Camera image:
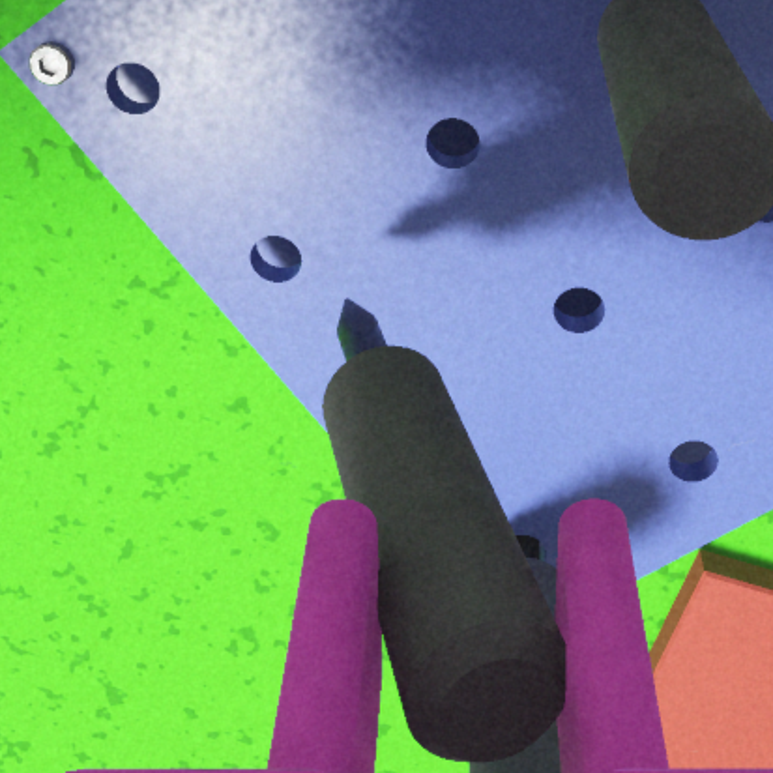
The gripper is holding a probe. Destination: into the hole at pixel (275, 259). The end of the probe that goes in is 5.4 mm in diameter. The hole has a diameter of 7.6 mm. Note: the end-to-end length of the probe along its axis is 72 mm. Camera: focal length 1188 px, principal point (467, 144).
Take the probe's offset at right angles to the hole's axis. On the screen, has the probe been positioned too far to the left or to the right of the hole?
It has been positioned too far to the right.
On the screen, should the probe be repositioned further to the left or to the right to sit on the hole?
It should be repositioned further to the left.
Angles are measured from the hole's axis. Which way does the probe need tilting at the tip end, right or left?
Right
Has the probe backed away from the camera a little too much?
No
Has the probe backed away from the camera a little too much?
No
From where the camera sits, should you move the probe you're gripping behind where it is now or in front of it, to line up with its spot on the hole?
Behind
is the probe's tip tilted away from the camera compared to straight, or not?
yes
